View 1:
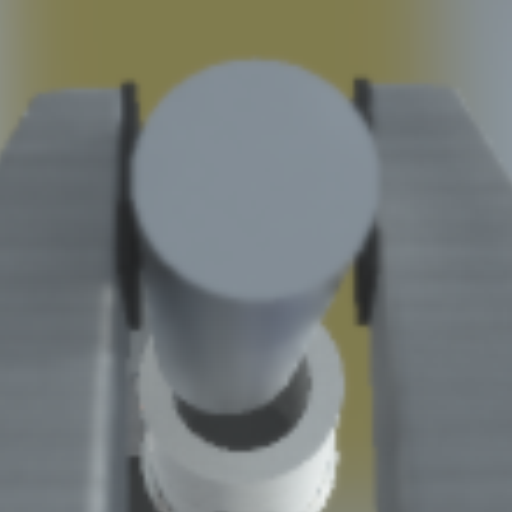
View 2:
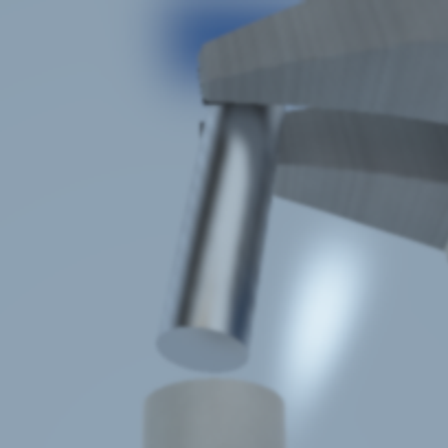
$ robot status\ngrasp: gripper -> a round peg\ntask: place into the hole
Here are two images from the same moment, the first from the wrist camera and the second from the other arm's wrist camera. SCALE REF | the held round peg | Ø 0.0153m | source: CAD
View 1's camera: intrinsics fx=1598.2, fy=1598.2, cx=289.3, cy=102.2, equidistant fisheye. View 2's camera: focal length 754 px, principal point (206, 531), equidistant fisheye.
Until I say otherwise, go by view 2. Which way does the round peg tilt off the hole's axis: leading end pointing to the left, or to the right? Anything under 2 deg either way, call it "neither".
left
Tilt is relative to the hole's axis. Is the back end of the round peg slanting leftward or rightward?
It slants rightward.
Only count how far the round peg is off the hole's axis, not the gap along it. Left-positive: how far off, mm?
1.9 mm
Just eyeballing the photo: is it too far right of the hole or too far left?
It's too far left.
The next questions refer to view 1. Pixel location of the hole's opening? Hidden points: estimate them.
(240, 383)
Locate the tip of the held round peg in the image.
(227, 342)
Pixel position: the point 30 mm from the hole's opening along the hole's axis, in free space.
(243, 298)
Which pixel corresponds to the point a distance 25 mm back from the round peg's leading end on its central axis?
(234, 303)
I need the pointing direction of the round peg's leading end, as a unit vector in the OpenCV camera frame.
[-0.06, 0.29, 0.96]
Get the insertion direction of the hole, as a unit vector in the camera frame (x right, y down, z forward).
[-0.04, 0.43, 0.90]
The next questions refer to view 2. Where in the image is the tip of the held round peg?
(202, 351)
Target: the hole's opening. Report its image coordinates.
(213, 408)
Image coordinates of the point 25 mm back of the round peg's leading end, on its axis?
(223, 231)
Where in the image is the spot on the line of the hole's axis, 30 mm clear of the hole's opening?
(213, 253)
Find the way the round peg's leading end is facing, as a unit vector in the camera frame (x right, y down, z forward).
[-0.15, 0.96, -0.25]
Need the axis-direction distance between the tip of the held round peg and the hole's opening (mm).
9.6
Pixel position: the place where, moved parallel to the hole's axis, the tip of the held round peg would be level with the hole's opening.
(202, 404)
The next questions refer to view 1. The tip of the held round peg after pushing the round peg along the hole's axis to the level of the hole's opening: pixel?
(227, 367)
